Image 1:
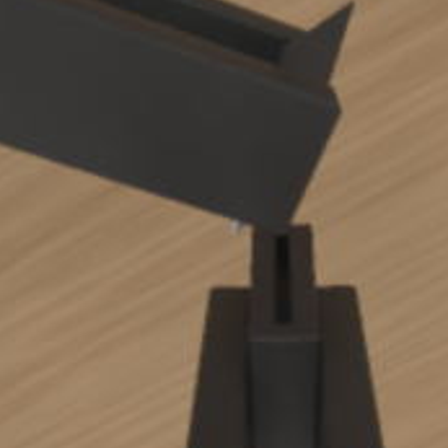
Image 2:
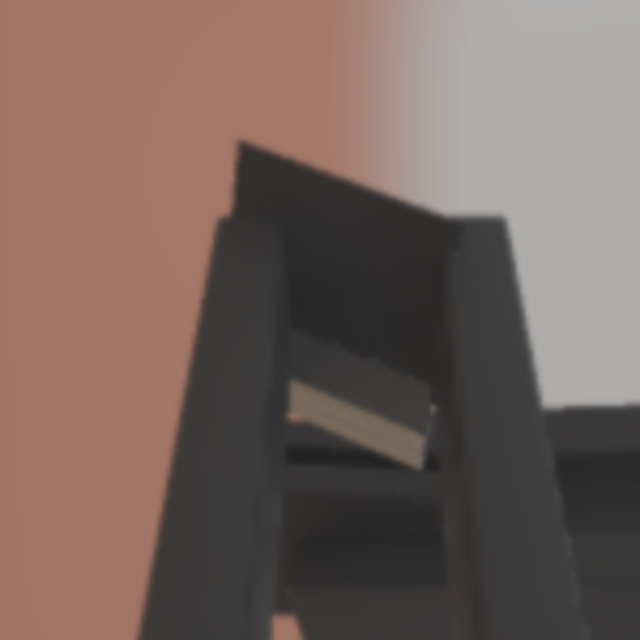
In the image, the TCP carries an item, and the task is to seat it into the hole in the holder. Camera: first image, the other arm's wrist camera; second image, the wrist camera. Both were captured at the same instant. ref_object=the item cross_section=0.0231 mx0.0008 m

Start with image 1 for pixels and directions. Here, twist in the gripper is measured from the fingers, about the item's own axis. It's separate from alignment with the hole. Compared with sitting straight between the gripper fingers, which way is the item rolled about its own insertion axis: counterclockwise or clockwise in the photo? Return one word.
clockwise

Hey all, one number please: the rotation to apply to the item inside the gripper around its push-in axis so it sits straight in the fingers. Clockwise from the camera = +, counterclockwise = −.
-28°

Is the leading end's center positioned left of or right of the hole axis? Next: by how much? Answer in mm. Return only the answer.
left, 1.8 mm

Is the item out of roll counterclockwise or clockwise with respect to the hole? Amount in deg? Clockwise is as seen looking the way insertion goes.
clockwise, 25°

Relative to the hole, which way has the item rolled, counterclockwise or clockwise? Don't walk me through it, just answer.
clockwise

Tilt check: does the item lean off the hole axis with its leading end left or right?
left

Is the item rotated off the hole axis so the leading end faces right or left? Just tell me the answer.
left

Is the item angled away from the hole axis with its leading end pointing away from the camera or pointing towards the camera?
away

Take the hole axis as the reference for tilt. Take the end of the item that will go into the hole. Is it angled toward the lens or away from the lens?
Away from the lens

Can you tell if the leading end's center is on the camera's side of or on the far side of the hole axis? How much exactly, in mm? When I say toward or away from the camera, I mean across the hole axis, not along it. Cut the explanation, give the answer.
far side, 7.8 mm
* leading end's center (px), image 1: (269, 199)
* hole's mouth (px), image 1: (282, 275)
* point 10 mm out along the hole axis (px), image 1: (281, 212)
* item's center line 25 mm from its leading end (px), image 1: (315, 42)
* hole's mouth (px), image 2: (395, 458)
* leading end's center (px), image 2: (316, 421)
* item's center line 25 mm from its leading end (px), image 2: (344, 206)
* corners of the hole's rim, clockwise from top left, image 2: (278, 444), (515, 456), (515, 473), (276, 461)
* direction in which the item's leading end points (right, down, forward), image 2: [-0.11, 0.86, 0.50]
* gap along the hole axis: 8.1 mm
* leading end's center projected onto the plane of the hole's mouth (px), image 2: (318, 469)
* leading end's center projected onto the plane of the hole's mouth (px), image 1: (270, 247)

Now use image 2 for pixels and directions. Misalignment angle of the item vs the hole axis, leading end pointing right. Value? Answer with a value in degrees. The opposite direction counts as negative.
-7

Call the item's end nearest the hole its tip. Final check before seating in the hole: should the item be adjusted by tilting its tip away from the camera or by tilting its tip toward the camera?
It should be adjusted by tilting its tip 15° away from the camera.

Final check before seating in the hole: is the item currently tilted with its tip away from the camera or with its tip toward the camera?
It is tilted with its tip 15° toward the camera.
